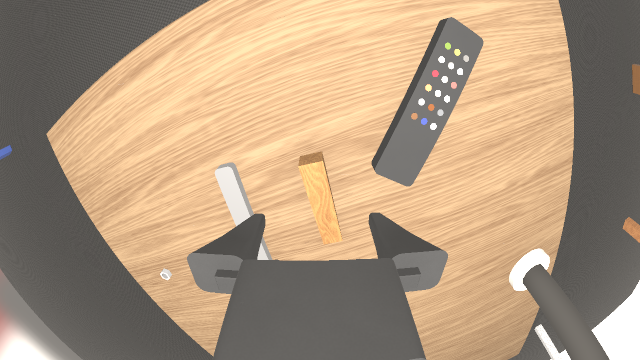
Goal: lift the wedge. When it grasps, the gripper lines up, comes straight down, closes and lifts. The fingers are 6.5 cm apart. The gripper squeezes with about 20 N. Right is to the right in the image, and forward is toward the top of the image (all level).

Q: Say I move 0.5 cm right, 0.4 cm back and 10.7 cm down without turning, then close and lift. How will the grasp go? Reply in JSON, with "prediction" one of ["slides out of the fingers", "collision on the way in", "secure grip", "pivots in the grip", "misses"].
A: {"prediction": "secure grip"}

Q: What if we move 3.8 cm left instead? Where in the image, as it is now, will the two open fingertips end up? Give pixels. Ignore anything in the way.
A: (209, 218) and (308, 219)

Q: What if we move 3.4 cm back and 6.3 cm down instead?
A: (280, 212) and (353, 212)

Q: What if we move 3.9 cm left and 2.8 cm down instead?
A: (220, 198) and (307, 197)

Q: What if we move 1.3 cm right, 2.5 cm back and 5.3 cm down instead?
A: (293, 210) and (370, 208)
